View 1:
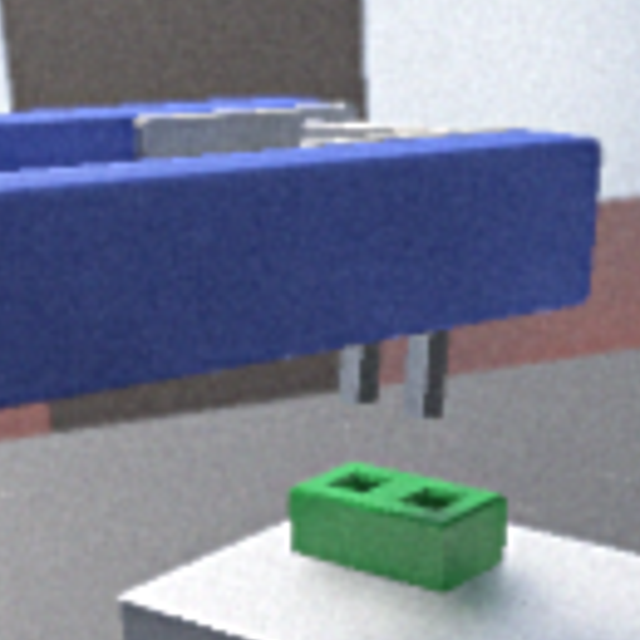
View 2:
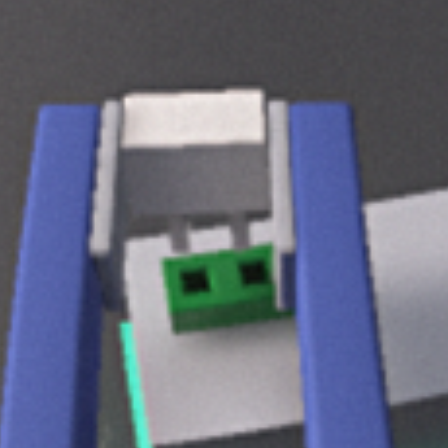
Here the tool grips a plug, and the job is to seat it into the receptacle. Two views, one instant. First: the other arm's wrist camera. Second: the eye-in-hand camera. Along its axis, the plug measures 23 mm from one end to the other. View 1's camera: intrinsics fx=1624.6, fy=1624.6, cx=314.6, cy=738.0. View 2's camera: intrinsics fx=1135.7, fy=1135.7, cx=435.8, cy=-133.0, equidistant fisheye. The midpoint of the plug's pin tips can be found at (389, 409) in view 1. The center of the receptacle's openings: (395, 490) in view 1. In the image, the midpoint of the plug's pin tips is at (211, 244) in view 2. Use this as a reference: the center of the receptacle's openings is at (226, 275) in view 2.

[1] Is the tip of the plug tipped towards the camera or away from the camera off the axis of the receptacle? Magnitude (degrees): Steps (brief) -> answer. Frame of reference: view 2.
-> If it were straight, the plug would be seen about 32° from end-on
It's seen about 42° from end-on
Its top leans 42 - 32 = 10° away from the camera, so its tip points towards the camera
=> towards, 10 degrees
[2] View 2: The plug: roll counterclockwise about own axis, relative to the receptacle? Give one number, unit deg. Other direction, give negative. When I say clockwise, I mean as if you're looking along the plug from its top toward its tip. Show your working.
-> Across its tip, its midline runs from (172, 246) to (251, 243)
Matched to the receptacle, that would run from (172, 250) to (250, 238)
So it's rolled about 8° clockwise
=> -8
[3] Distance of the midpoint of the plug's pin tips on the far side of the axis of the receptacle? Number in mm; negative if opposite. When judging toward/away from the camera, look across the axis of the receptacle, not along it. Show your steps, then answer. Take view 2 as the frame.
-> View 2: tip at (211, 244), receptacle at (226, 275)
View 1: tip at (389, 409), receptacle at (395, 490)
Let g be the gap along the axis, d the offset away from view 2's camera, and s the offset to the right in view 2
s ≈ -1.3 mm
In view 2 it looks 4.3 mm out along the axis: 0.5 g + 0.86 d + 0.01 s = 4.3
In view 1 it looks 6.9 mm out along the axis: 0.94 g + 0.25 d - 0.22 s = 6.9
Solving: g = 6.7 mm, d = 1.1 mm
=> 1.1
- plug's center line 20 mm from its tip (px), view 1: (409, 162)
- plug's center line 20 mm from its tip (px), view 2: (195, 133)
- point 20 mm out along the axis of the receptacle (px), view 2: (215, 193)
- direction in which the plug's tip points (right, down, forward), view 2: [-0.03, 0.87, 0.49]
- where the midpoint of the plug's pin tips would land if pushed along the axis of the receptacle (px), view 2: (215, 270)
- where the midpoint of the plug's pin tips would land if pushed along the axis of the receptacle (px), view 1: (391, 484)
